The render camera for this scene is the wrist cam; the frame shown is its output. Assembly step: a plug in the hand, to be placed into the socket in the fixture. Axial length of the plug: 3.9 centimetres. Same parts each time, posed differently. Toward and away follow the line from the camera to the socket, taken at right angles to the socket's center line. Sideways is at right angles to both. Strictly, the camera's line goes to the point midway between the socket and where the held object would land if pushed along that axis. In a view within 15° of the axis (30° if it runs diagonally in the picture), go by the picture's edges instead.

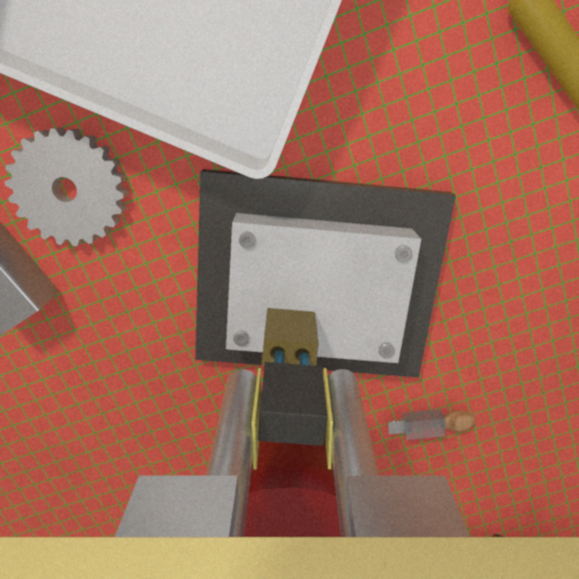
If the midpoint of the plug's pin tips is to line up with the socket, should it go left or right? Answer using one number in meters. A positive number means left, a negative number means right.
0.001
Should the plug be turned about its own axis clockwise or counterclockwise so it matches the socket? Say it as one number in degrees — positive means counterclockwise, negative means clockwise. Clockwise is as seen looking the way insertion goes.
0
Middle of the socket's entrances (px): (289, 354)

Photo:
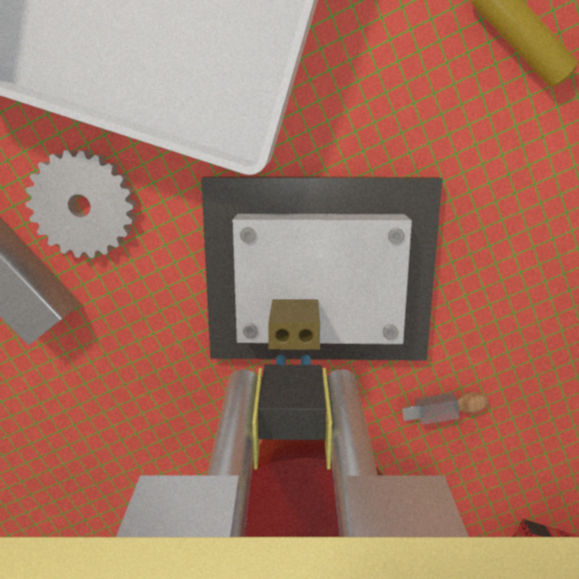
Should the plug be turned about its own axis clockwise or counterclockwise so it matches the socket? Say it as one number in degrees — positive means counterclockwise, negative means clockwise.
0
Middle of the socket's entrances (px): (294, 336)

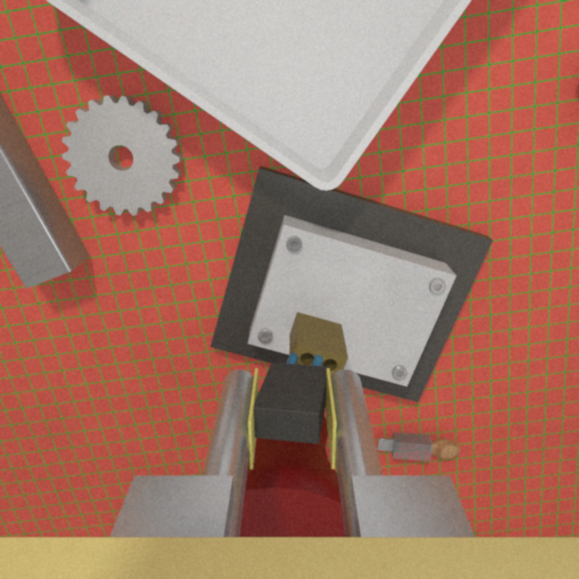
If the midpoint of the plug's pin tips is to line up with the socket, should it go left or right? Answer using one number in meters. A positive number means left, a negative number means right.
-0.004
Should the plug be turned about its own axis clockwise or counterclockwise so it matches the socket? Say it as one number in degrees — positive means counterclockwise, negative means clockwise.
-17
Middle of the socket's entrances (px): (318, 363)

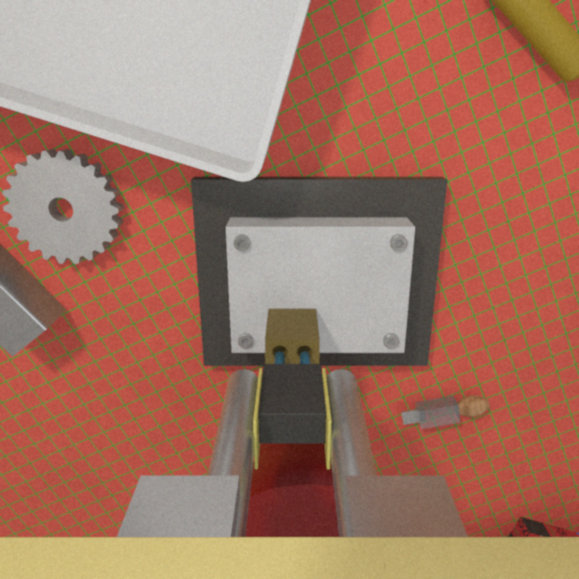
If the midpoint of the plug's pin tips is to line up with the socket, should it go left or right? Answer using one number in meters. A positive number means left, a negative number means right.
0.000
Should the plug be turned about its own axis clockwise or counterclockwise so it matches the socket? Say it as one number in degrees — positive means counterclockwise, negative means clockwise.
0
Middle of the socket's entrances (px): (292, 353)

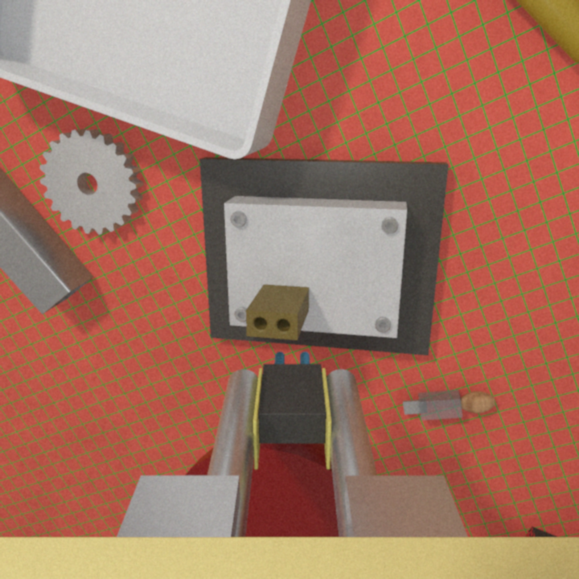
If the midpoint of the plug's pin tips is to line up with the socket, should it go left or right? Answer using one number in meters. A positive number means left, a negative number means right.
0.010
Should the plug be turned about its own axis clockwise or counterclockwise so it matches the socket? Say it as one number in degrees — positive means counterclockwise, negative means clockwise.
0
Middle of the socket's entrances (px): (271, 325)

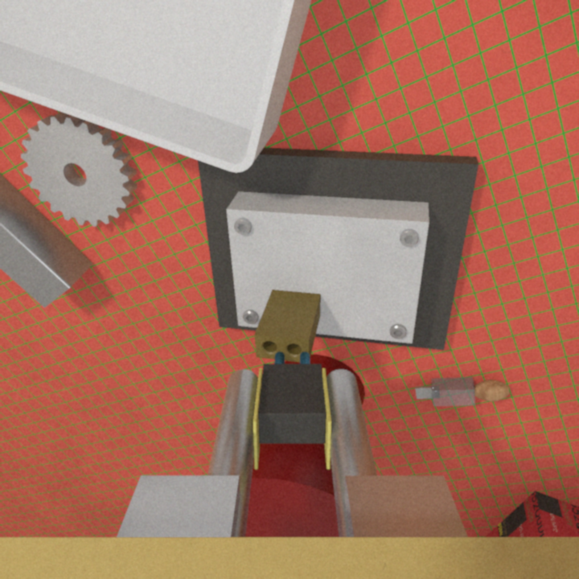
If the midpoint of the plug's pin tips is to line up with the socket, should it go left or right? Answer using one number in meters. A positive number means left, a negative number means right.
0.004
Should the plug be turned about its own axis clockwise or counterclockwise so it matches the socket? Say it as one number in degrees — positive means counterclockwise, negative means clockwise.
0
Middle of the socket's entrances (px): (281, 348)

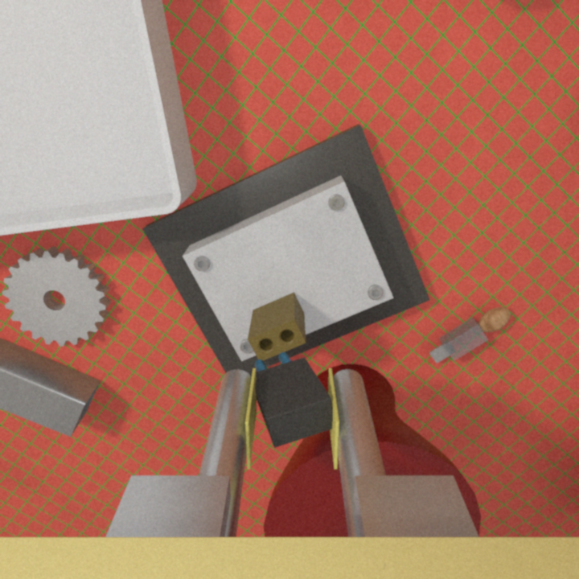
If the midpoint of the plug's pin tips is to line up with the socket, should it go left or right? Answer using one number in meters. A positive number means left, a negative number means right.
-0.001
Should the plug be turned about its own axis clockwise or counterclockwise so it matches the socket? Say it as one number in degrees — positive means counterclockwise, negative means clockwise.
13
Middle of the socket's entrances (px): (276, 341)

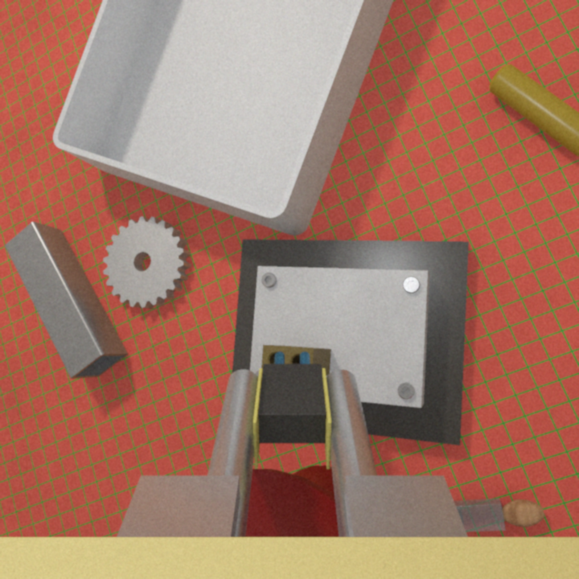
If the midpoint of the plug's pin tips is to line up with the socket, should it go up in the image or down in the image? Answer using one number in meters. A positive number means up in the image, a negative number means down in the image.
-0.002
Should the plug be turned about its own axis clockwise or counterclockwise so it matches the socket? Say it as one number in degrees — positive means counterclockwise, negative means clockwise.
0
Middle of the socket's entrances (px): (286, 361)
